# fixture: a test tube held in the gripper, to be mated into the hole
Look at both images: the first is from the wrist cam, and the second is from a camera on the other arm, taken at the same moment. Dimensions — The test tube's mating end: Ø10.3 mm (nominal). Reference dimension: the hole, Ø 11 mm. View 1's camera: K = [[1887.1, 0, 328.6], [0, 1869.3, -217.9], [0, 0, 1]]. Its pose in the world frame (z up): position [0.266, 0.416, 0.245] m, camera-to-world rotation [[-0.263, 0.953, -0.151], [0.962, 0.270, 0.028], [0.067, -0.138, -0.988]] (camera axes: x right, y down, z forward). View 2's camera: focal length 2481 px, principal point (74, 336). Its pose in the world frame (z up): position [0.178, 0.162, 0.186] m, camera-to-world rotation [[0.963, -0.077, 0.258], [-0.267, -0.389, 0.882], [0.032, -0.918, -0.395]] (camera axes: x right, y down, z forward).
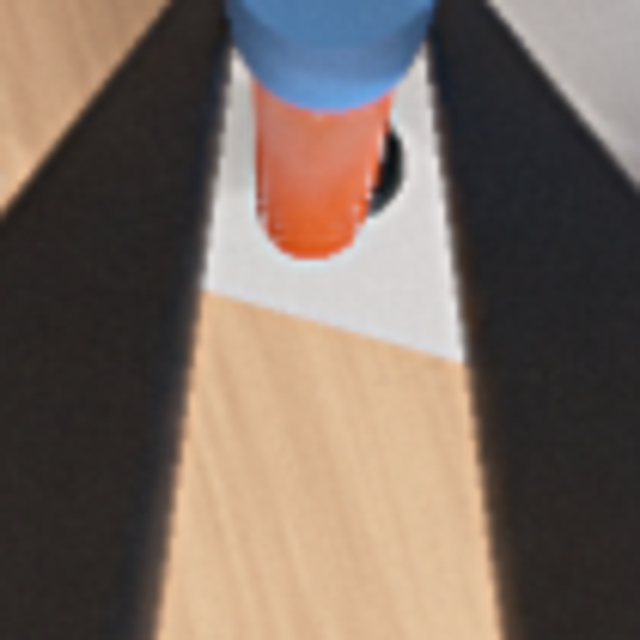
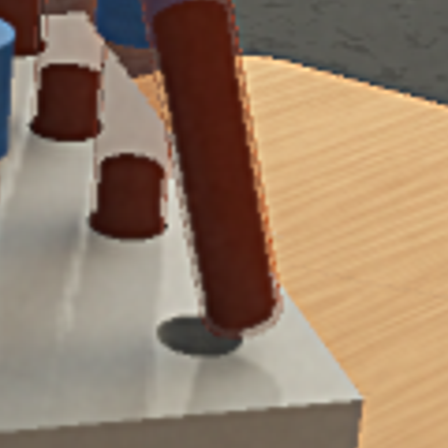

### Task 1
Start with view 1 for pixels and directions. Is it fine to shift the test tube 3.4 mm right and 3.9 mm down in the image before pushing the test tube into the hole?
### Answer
Not yet. That move goes the wrong way. Swing the test tube's rear end 3° left and 14° down in the image, pivoting on its tip. Shift the test tube 3.4 mm right and 3.9 mm up in the image. Then guide it straight in.

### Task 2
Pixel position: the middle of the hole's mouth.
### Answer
(348, 163)

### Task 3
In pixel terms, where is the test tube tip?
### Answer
(311, 207)

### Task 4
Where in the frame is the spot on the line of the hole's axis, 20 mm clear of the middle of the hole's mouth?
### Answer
(344, 172)

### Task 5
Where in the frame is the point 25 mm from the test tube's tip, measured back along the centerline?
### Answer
(316, 147)

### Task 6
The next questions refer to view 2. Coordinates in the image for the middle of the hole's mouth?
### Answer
(199, 335)

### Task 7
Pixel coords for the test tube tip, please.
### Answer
(242, 318)

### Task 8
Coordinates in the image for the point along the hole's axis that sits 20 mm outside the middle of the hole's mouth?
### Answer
(213, 191)

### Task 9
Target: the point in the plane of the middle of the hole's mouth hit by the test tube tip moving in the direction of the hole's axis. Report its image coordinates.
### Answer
(240, 341)

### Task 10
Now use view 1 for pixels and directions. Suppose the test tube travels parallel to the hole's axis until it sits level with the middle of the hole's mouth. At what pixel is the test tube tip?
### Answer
(312, 204)

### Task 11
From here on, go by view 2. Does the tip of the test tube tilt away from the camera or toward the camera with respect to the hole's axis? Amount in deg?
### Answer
6° away

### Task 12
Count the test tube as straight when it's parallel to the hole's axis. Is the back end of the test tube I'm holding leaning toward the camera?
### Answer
Yes.
